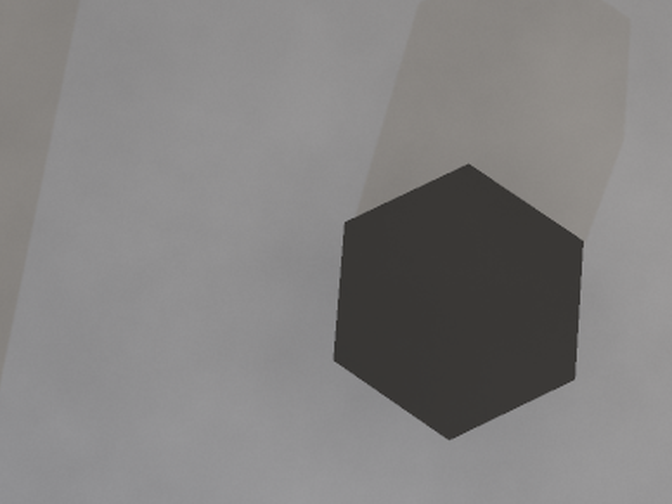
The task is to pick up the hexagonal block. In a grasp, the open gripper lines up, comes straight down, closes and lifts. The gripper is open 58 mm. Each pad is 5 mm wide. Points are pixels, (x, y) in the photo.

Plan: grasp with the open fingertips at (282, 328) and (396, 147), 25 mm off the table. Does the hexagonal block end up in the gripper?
No.
